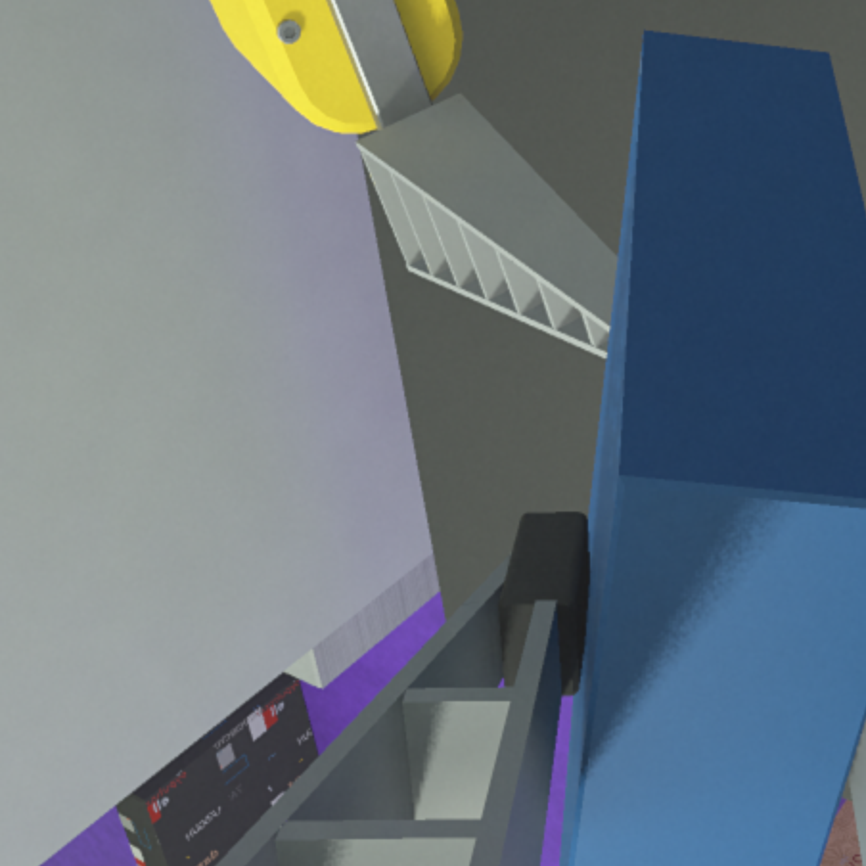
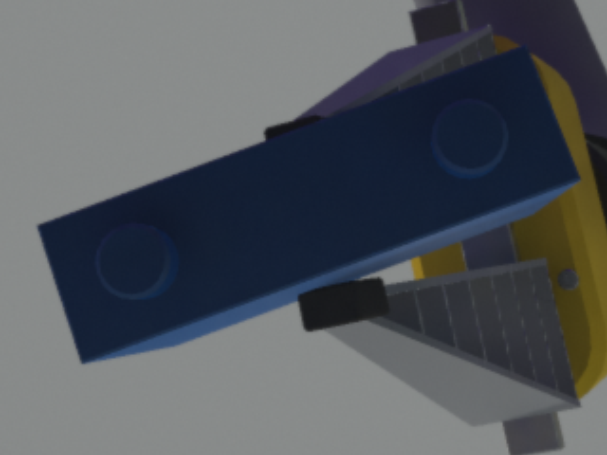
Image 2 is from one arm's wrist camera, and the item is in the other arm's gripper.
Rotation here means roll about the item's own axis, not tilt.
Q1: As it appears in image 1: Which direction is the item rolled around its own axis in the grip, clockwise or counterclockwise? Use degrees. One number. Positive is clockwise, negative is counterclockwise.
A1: +8
